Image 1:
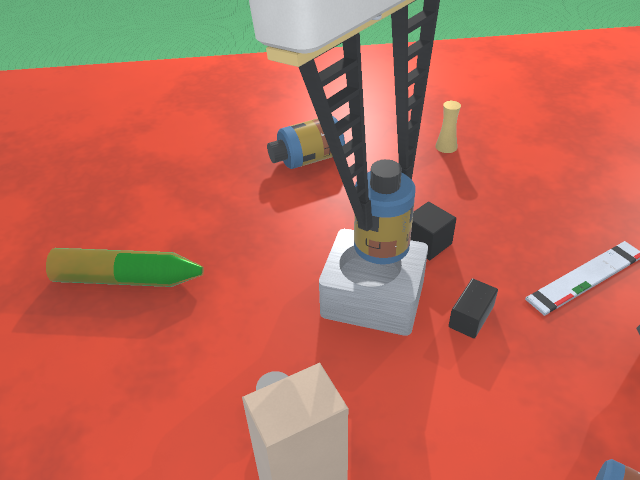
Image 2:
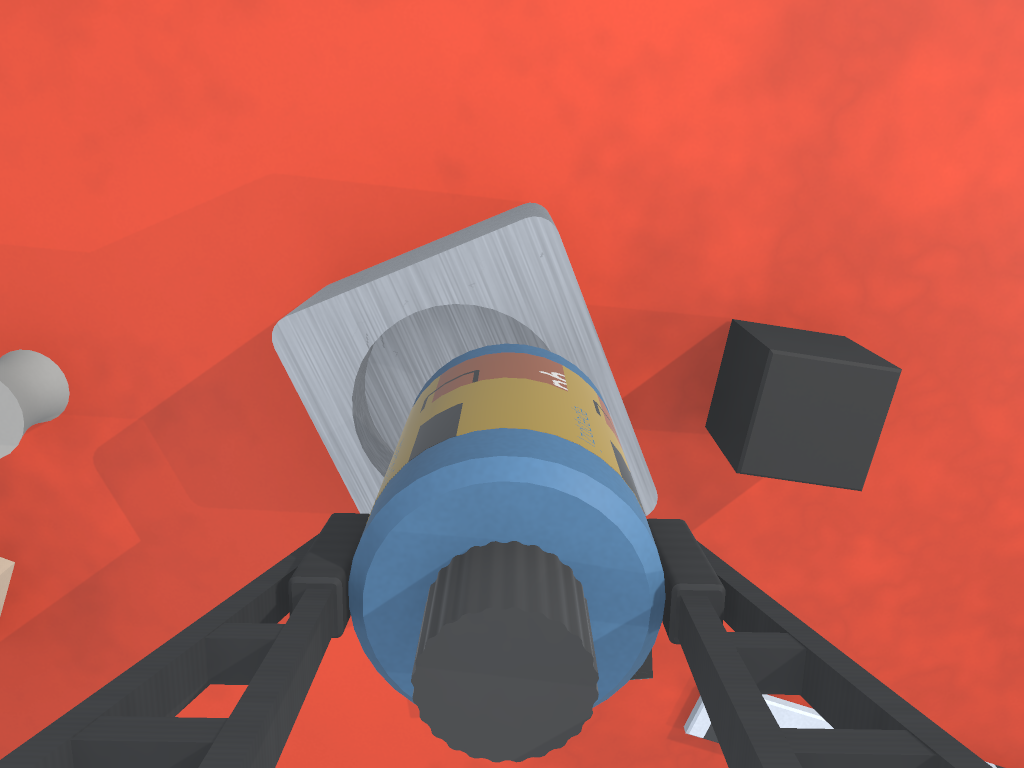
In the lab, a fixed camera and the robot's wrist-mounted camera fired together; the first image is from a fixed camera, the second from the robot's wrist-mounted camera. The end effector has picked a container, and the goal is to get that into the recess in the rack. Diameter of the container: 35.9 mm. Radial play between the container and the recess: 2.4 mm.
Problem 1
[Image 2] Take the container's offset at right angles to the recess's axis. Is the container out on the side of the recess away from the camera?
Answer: Yes
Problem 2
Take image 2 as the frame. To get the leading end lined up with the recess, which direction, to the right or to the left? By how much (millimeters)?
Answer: Left, 9.4 mm
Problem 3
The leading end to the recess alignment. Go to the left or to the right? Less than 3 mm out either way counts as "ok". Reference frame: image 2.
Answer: Left
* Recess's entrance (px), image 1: [370, 263]
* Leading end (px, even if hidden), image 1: [381, 246]
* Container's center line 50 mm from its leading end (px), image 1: [385, 185]
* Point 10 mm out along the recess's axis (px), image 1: [370, 252]
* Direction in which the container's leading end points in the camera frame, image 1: [0.03, 0.73, 0.68]
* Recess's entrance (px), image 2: [460, 410]
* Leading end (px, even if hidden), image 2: [509, 439]
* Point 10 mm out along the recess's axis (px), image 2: [456, 430]
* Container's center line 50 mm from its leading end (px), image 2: [506, 608]
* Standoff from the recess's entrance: 9.2 mm
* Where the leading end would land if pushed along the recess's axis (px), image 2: [510, 420]
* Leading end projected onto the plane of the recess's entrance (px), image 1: [380, 256]
